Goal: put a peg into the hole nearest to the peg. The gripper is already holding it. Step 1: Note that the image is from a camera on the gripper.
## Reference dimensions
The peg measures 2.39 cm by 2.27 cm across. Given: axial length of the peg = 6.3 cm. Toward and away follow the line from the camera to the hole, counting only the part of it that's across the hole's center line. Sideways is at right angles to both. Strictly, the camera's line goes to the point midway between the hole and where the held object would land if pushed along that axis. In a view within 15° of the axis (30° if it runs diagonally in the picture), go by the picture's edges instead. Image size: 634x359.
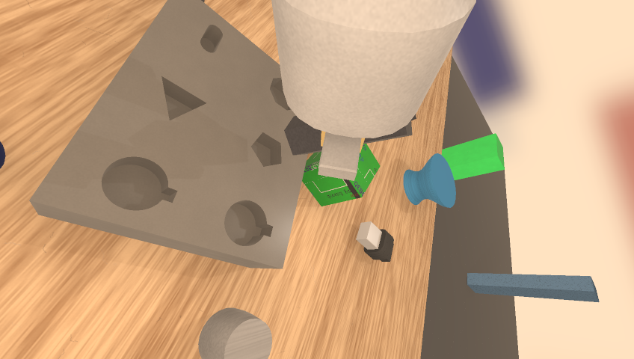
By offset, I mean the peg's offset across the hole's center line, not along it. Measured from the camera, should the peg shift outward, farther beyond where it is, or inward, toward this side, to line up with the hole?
Outward
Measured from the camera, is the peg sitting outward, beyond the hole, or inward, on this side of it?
Inward
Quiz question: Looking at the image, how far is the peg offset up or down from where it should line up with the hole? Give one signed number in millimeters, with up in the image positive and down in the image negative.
-2 mm
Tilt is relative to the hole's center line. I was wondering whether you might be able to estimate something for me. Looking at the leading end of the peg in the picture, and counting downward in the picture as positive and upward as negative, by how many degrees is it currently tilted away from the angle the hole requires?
-14°
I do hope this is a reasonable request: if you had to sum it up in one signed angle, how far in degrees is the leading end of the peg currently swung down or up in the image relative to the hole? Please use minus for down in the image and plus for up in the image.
+14°
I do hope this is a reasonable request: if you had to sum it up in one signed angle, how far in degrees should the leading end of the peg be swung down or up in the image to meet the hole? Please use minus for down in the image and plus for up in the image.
-14°
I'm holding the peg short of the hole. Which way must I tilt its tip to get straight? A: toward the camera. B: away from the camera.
B
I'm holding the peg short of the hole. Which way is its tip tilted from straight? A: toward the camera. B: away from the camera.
A
